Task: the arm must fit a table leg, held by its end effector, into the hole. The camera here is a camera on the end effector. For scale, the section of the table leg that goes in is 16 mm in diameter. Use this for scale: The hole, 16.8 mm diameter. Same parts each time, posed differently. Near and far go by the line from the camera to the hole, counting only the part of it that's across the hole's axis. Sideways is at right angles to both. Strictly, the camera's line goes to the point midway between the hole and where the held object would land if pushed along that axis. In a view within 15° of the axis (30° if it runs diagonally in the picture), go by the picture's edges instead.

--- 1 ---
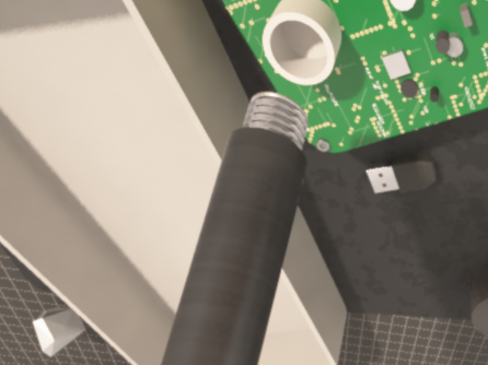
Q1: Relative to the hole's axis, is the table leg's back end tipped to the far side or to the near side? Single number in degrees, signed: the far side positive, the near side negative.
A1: 19

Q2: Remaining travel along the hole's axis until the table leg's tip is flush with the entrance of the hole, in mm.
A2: 26.5 mm

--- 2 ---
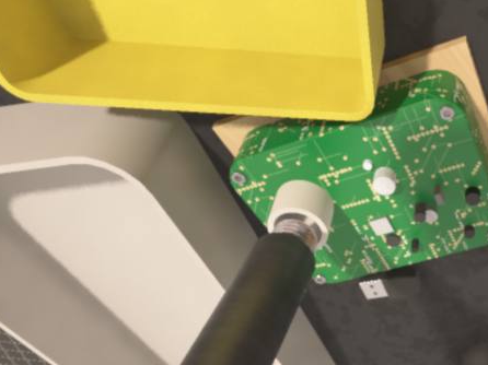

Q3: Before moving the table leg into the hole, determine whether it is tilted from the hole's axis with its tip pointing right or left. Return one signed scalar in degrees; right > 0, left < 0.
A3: 6

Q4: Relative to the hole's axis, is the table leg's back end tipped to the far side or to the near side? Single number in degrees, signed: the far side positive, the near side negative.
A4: -11

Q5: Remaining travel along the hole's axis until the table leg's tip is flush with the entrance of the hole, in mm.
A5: 3.8 mm

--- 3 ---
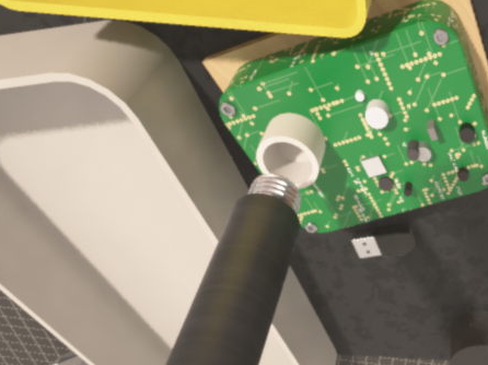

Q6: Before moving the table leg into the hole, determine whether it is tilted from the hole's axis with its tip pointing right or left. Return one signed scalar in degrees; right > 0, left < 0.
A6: 0

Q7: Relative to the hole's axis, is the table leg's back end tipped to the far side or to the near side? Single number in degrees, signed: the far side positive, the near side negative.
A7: 0

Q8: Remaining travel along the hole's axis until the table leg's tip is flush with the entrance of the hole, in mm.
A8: 17.3 mm

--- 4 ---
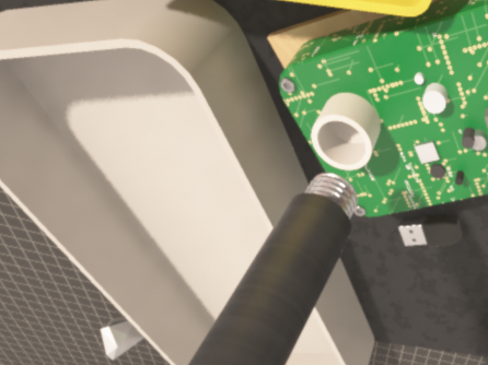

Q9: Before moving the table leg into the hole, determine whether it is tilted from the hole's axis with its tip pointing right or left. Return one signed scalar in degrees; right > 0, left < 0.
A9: 4

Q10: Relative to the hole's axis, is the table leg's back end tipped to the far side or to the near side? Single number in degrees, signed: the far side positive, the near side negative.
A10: 3

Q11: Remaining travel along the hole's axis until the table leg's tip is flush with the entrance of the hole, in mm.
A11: 22.0 mm

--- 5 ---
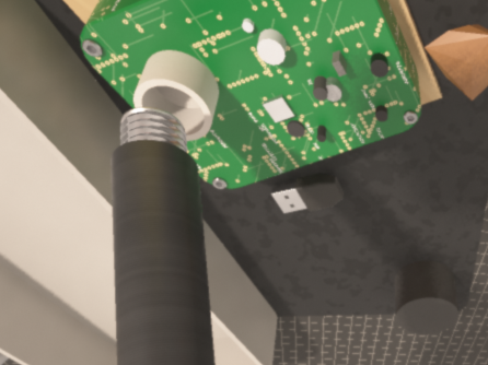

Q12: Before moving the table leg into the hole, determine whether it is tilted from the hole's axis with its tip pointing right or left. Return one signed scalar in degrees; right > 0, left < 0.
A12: -13

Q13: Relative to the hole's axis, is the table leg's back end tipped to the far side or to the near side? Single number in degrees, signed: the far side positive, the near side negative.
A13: 3

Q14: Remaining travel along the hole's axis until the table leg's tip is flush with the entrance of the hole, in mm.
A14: 15.6 mm

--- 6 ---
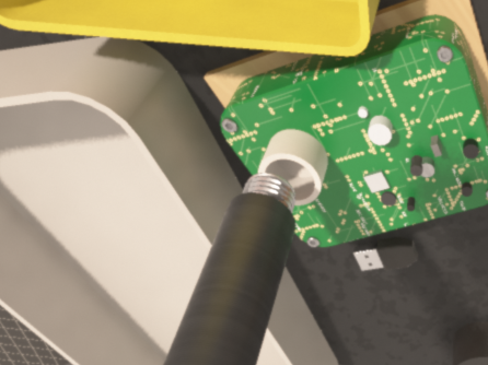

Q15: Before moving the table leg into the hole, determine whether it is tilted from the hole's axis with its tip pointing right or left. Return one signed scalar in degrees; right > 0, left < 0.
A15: -1

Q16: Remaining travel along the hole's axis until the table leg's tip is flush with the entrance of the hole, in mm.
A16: 11.1 mm
